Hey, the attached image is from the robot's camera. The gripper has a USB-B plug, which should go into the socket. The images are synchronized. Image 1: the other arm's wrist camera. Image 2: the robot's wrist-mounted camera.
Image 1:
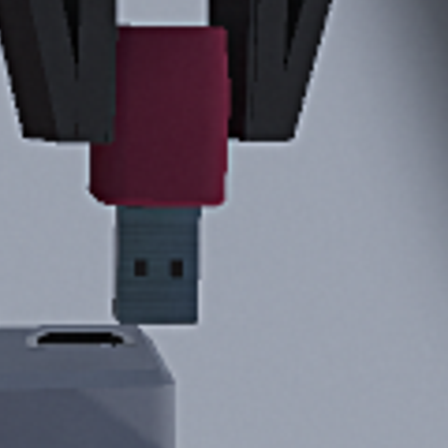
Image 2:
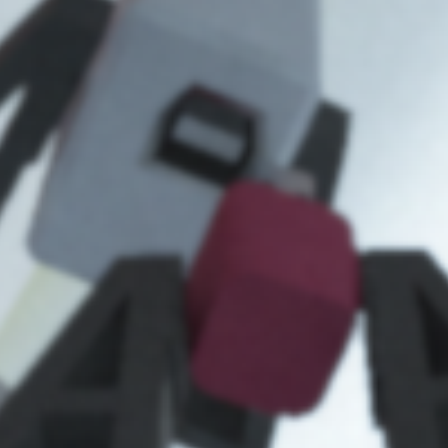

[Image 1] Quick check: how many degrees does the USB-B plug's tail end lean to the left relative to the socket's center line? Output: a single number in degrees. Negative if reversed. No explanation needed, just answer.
-2

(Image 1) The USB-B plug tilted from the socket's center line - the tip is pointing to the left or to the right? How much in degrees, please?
2 degrees left

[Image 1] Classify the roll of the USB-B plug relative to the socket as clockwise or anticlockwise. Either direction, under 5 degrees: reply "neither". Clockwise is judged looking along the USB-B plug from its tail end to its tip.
neither

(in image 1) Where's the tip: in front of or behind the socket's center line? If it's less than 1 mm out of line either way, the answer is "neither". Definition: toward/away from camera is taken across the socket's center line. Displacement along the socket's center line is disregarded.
In front

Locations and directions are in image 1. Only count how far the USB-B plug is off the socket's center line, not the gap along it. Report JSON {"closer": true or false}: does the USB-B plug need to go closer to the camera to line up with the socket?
{"closer": false}
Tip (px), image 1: (152, 319)
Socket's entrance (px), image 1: (79, 338)
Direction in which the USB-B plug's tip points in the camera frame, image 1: [-0.02, 0.99, 0.12]
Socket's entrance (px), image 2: (208, 142)
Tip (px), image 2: (270, 198)
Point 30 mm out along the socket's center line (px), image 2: (190, 282)
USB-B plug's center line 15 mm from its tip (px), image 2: (271, 269)
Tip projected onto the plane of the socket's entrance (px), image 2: (270, 189)
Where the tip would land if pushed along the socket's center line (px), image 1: (152, 340)

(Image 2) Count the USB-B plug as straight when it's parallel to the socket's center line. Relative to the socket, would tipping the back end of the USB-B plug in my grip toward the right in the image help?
No

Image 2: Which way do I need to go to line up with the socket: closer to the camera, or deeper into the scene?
Closer to the camera.

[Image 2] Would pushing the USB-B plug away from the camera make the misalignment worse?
Yes
